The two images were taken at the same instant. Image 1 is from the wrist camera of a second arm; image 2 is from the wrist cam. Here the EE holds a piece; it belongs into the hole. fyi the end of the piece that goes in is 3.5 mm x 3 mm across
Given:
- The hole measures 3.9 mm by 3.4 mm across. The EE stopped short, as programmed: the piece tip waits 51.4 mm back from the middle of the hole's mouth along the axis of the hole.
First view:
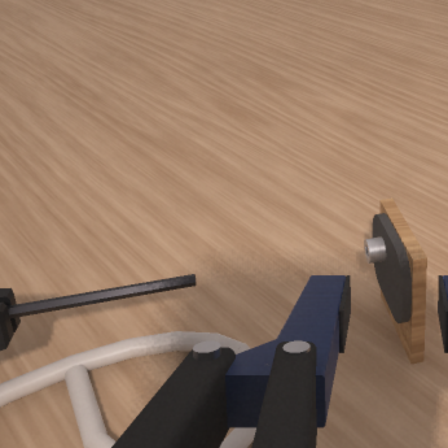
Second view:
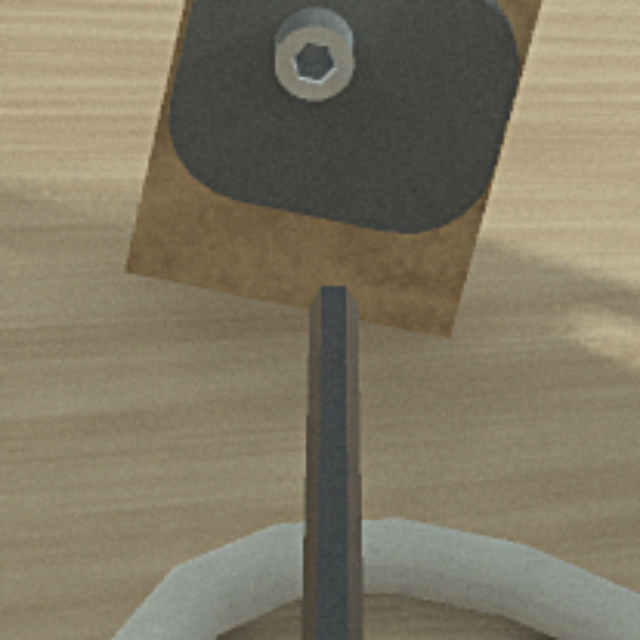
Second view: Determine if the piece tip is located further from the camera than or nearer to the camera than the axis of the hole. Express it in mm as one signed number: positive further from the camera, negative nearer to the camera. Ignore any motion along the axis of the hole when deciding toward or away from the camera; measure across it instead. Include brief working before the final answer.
The second view: tip at (333, 303), hole at (314, 63)
The first view: tip at (195, 279), hole at (366, 251)
Let g be the gap along the axis, d the offset away from the second view's camera, and s the offset to the right in the second view
s ≈ 1.9 mm
In the second view it looks 17.4 mm out along the axis: 0.36 g + 0.93 d - 0.01 s = 17.4
In the first view it looks 49.9 mm out along the axis: 0.98 g + 0.08 d - 0.18 s = 49.9
Solving: g = 51.4 mm, d = -1.2 mm
Final answer: -1.2
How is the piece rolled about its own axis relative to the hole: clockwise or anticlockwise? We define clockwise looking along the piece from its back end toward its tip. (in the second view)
Anticlockwise
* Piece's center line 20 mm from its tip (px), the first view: (122, 292)
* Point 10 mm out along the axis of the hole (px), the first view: (335, 256)
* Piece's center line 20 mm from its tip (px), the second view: (333, 448)
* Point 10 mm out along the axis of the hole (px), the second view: (313, 103)
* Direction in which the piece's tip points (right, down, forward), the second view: [0.00, -0.30, 0.96]
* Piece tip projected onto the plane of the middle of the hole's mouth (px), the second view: (334, 50)
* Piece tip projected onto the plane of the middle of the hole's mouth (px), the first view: (368, 249)
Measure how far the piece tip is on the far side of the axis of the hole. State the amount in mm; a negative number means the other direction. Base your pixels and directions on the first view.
-2.3
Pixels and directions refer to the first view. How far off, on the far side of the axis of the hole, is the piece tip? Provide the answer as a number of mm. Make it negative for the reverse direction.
-2.3
